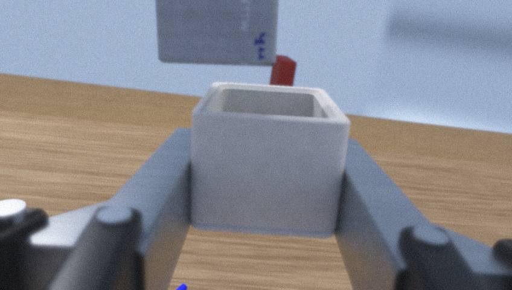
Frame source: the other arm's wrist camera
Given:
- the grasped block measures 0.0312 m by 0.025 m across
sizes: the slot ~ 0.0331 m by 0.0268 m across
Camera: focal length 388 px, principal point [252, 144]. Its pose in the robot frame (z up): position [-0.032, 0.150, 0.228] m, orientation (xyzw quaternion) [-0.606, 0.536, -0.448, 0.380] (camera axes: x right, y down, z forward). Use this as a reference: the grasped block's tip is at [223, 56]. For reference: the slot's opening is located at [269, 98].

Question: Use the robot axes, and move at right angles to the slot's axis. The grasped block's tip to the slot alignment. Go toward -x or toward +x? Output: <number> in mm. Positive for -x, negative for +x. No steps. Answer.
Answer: -0.7

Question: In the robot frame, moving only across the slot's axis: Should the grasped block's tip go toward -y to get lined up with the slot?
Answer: yes

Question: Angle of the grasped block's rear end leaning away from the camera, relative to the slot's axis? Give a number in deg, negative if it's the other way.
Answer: -1.0

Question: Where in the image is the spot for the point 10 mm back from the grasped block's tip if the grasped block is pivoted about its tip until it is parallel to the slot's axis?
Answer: [225, 13]

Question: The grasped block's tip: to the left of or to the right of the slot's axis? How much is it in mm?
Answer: 12.1 mm left

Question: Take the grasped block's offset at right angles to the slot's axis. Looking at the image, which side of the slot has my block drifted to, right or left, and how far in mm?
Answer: Left, 12.1 mm

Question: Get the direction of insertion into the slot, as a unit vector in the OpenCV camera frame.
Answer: [-0.06, 0.95, 0.32]

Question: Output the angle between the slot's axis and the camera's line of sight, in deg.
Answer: 78.6

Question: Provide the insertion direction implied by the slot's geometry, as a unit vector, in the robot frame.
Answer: [0.01, -0.07, -1.00]

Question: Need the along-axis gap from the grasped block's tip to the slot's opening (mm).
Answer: 9.7

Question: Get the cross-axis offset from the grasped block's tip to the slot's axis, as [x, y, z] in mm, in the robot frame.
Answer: [0.7, -12.1, 0.9]

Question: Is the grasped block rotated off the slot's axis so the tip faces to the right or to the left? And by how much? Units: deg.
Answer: 1.8 deg right

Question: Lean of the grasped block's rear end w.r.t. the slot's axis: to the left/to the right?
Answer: left

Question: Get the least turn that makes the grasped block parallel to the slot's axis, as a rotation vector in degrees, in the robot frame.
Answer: [2, 1, 0]

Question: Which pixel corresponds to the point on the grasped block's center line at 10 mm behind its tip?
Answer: [223, 13]

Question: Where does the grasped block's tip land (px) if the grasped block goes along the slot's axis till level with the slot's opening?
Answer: [222, 95]

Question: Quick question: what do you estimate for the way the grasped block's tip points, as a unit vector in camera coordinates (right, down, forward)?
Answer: [-0.03, 0.94, 0.33]
